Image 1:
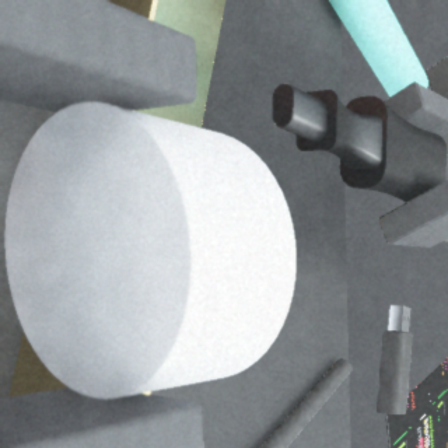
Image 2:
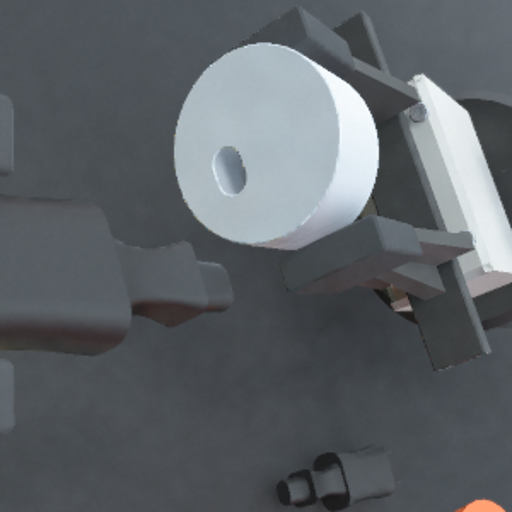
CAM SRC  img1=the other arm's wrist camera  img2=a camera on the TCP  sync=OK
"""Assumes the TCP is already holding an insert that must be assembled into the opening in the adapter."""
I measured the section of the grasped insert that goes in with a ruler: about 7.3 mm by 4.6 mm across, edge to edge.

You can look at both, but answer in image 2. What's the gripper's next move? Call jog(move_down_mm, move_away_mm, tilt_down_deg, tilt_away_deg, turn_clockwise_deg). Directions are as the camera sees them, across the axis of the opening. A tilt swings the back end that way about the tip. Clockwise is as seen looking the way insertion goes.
jog(-18.3, 14.4, 1, -4, -1)

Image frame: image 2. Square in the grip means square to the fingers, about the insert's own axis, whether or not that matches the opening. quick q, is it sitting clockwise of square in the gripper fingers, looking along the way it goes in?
no
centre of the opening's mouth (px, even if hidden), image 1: (172, 242)
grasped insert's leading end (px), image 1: (282, 105)
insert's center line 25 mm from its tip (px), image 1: (363, 142)
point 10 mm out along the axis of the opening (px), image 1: (227, 245)
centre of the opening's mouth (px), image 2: (229, 171)
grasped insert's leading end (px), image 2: (218, 287)
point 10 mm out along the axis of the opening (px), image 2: (194, 161)
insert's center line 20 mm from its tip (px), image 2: (117, 280)
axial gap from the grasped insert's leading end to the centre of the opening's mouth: 19.7 mm
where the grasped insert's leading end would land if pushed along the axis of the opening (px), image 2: (284, 289)
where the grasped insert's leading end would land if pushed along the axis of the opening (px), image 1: (182, 69)
